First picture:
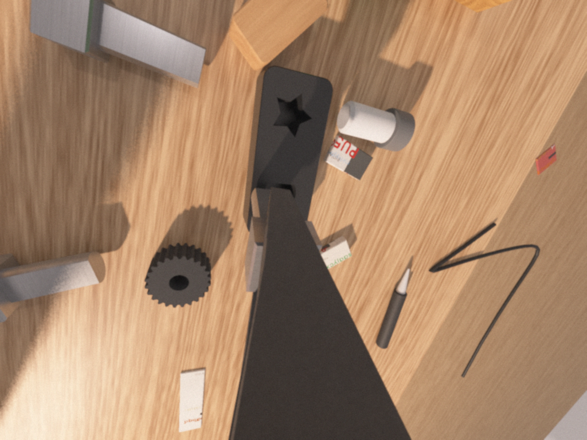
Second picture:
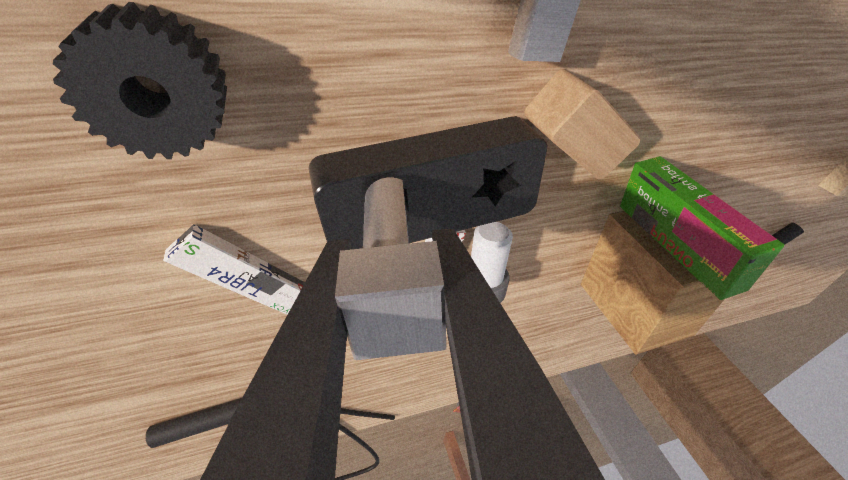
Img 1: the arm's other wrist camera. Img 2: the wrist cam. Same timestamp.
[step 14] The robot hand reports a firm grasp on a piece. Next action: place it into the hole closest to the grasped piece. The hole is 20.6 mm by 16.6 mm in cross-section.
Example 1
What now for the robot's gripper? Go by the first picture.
Tilt the piece's back end 6° right and 11° up in the image, pivoting on its tip. Shift the piece 0.0093 m right. Then slide it straight in.
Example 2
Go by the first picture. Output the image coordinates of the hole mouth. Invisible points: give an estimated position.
(280, 193)
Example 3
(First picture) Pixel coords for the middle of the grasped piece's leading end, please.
(267, 197)
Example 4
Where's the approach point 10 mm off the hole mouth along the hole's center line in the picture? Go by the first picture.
(284, 198)
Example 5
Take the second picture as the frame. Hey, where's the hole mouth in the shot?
(393, 208)
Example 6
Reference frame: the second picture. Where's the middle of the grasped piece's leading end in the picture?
(390, 199)
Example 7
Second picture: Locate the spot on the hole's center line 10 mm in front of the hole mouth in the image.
(399, 224)
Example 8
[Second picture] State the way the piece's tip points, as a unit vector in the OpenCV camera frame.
[-0.09, -0.64, 0.77]
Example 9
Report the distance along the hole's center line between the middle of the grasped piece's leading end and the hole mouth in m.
0.0051 m
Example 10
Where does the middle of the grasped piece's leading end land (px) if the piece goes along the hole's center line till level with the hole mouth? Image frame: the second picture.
(387, 191)
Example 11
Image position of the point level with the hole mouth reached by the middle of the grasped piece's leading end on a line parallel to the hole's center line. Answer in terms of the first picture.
(265, 195)
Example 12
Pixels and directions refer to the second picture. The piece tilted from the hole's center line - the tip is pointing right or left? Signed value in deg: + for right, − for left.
11
